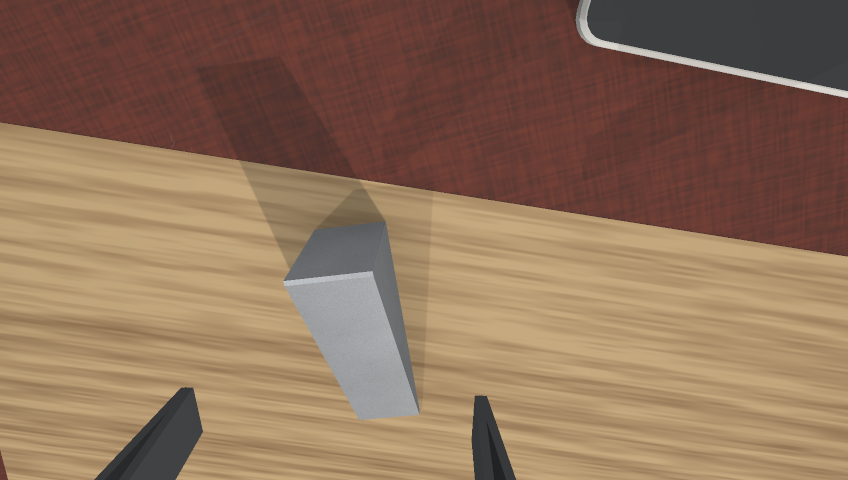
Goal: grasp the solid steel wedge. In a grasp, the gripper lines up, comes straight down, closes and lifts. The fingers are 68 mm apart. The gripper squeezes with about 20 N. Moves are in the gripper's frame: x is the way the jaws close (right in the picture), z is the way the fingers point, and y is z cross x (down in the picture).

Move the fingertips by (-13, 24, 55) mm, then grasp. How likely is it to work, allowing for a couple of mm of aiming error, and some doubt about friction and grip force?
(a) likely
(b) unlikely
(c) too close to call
b

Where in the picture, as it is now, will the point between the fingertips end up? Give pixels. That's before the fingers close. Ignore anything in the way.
(333, 353)

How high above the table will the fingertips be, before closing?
43 mm

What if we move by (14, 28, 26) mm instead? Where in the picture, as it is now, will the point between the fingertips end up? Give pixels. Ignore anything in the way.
(399, 425)

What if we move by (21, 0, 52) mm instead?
(425, 305)

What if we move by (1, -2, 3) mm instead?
(339, 398)
